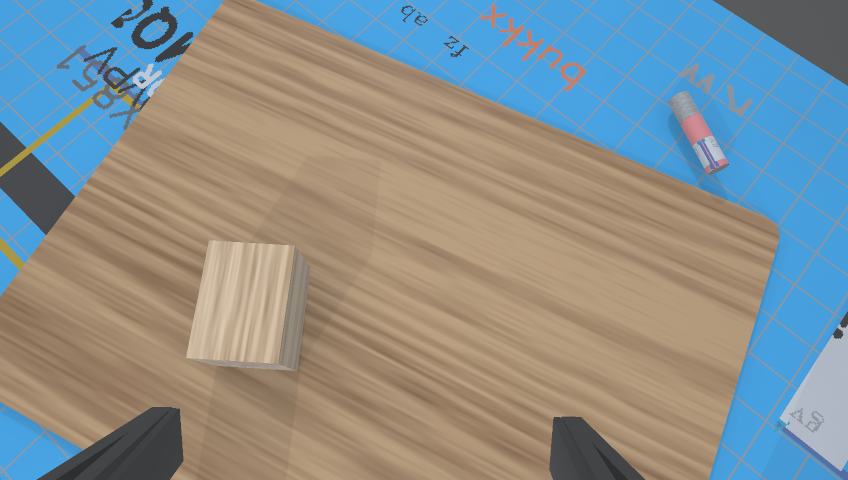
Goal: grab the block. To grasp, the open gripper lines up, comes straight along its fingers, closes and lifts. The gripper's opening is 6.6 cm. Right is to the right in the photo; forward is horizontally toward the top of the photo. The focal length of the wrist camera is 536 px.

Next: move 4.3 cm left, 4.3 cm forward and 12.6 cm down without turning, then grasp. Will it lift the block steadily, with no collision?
No.

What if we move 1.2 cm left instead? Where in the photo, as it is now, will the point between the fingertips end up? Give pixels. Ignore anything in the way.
(298, 438)

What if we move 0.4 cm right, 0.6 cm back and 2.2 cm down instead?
(393, 462)

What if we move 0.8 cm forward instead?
(368, 389)

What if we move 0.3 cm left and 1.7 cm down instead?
(360, 435)
